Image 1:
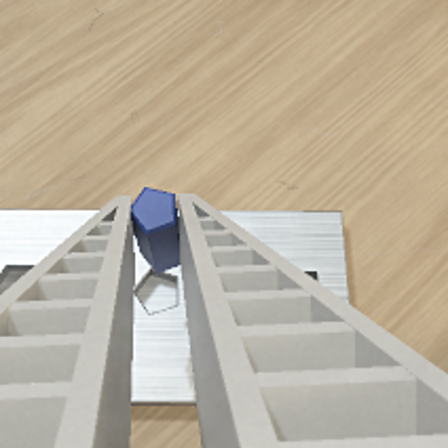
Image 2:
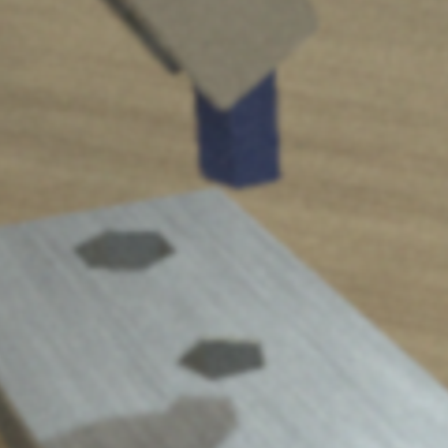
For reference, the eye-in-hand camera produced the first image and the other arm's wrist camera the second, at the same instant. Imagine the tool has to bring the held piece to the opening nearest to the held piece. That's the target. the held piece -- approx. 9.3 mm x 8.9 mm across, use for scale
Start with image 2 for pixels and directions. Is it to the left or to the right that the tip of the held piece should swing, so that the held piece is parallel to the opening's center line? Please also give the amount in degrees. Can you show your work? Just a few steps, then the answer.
Tip at [242, 177]
10 mm back along its center line: [237, 93]
If it were straight, that would be at [239, 94]
The difference has a component of 1.8 px to the left
At about 9.09 px/mm, that's 1.8 / 9.09 = 0.2 mm
Its rear end leans asin(0.2 / 10) = 1° that way, so its tip points to the right
=> left, 1°

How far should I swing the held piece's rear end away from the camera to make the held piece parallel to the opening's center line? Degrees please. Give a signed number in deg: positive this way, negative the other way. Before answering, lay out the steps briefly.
If it were straight, the held piece would be seen about 67° from end-on
It's seen about 70° from end-on
Its rear end leans 70 - 67 = 3° further from the camera, so its tip points nearer to the camera
=> -3
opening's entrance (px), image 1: [157, 291]
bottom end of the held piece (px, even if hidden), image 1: [163, 253]
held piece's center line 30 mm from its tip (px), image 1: [153, 209]
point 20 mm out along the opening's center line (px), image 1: [155, 270]
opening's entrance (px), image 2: [222, 356]
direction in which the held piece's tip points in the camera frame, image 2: [-0.04, 0.88, 0.47]
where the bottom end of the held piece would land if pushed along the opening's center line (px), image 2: [248, 356]
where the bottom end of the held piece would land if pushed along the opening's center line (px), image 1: [164, 279]

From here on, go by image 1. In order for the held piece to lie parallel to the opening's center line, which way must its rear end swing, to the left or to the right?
right

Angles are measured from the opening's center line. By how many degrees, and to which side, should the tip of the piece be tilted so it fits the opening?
3° to the left
